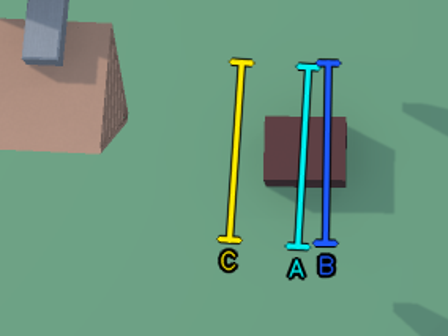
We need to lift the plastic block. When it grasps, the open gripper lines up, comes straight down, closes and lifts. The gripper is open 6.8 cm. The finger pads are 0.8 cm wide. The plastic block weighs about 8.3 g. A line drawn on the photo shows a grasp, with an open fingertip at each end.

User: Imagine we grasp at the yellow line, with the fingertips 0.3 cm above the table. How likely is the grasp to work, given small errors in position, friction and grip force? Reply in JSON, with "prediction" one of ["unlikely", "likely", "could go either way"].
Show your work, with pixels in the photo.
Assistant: Open fingertips: (229, 239) and (241, 62)
Way in: clear.
Between the pads: nothing. They close 0.7 cm to the side of it.
Answer: {"prediction": "unlikely"}
